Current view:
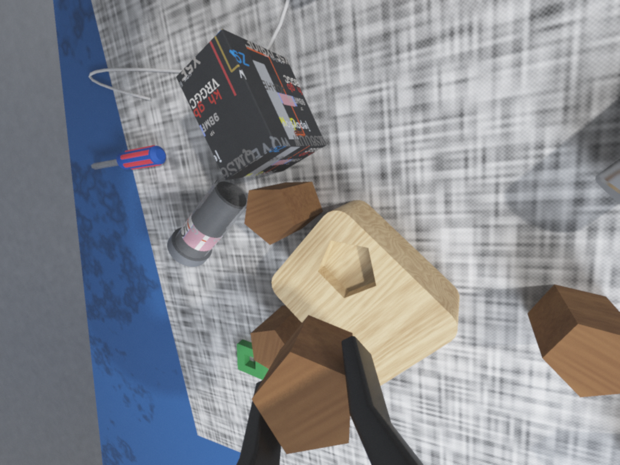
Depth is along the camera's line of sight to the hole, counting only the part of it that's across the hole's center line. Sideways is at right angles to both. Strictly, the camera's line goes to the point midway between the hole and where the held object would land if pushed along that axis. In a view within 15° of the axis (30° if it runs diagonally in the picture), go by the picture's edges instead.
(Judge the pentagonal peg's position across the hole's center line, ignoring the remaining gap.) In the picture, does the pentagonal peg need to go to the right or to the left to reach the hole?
It needs to go to the left.
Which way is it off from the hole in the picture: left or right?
Right
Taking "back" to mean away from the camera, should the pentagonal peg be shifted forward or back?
forward
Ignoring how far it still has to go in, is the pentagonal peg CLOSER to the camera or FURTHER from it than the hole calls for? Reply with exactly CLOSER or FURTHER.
FURTHER
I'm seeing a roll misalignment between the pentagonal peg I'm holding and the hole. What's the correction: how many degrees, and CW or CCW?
12.9° CCW
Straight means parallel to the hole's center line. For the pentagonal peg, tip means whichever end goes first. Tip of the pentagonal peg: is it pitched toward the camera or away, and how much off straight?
Away, 21.8°
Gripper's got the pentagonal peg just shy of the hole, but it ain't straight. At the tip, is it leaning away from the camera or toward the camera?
Away
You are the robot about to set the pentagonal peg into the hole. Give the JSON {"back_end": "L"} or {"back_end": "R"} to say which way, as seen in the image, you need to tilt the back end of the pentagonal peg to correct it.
{"back_end": "L"}
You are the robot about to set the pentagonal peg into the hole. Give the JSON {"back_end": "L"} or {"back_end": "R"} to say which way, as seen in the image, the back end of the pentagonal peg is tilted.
{"back_end": "R"}
